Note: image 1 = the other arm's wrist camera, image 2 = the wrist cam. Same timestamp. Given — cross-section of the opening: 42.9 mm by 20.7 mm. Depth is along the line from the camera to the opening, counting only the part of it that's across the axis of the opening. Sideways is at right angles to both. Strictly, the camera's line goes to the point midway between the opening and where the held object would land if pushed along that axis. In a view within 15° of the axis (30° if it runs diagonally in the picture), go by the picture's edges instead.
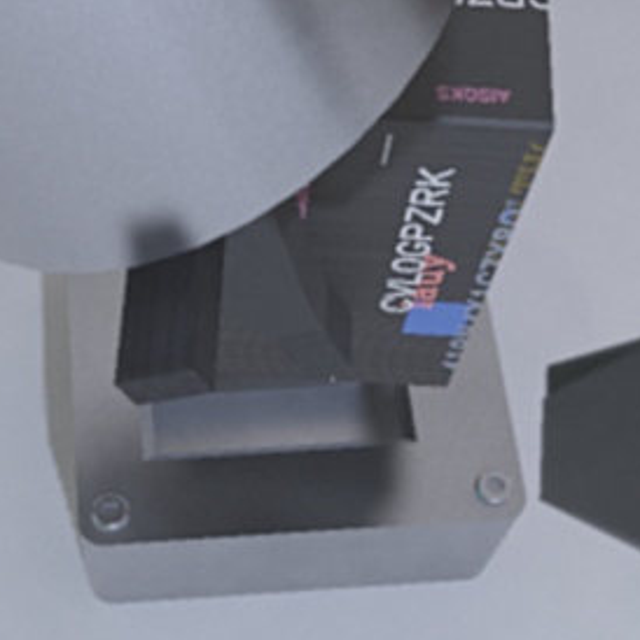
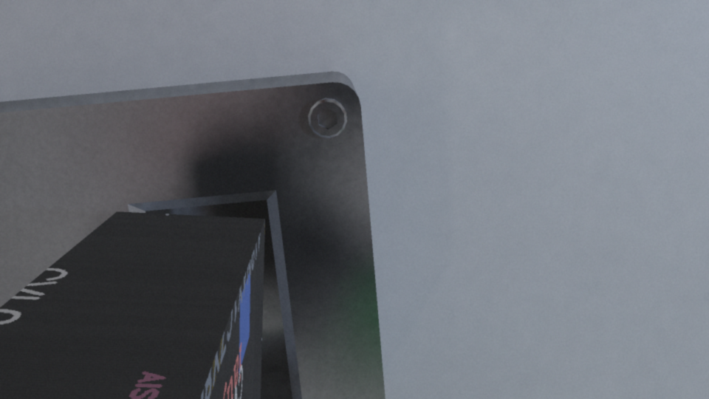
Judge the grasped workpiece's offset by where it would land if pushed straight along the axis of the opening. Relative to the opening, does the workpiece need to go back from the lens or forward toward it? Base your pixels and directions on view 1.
Forward toward the lens, 1.4 mm.
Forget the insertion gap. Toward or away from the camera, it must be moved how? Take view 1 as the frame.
Toward the camera
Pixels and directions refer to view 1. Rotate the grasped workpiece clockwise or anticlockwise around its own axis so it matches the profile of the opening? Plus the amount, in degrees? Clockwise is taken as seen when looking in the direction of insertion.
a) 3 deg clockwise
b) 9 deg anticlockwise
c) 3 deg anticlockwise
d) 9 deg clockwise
b
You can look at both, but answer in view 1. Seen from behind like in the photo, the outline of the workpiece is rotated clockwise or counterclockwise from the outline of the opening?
clockwise
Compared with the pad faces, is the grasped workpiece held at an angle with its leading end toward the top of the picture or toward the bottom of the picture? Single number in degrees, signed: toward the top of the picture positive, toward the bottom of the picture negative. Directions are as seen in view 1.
0
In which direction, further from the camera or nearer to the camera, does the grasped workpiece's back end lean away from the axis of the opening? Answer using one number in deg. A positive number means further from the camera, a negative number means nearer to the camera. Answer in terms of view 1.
0
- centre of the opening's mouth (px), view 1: (273, 388)
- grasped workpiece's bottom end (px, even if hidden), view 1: (314, 327)
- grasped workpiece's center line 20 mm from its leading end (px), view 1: (328, 253)
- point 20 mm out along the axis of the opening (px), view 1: (282, 327)
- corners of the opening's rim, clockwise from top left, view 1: (147, 344), (388, 329), (404, 432), (154, 449)
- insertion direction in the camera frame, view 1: [0.01, 0.38, 0.92]
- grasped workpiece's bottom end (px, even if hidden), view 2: (193, 354)
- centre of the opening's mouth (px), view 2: (222, 325)
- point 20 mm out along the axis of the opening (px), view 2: (198, 388)
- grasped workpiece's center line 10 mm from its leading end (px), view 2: (176, 392)
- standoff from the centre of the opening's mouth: 19.2 mm
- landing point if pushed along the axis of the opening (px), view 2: (217, 298)
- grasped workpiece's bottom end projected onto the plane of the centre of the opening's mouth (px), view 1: (303, 385)
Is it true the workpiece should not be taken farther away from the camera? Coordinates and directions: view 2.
No
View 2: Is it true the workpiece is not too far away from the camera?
Yes
